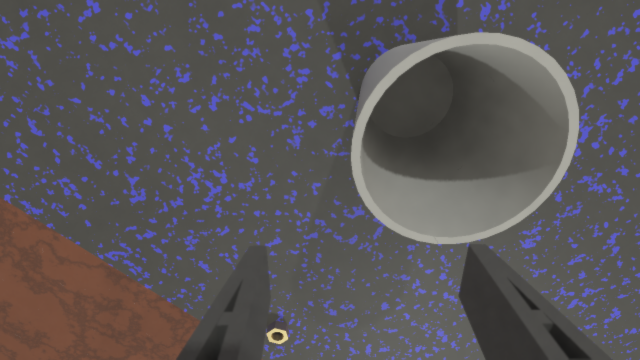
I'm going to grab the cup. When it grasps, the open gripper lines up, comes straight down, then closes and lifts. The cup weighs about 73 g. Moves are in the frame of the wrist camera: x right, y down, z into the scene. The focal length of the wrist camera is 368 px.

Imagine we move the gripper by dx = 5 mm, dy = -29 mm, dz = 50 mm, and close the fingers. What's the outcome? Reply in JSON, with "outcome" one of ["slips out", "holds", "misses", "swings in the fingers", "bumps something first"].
{"outcome": "misses"}

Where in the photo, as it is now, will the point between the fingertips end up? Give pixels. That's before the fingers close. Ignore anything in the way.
(363, 160)

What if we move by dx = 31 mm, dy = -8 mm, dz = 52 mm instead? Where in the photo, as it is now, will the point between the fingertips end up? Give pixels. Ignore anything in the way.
(432, 216)

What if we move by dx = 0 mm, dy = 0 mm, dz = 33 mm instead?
(352, 245)
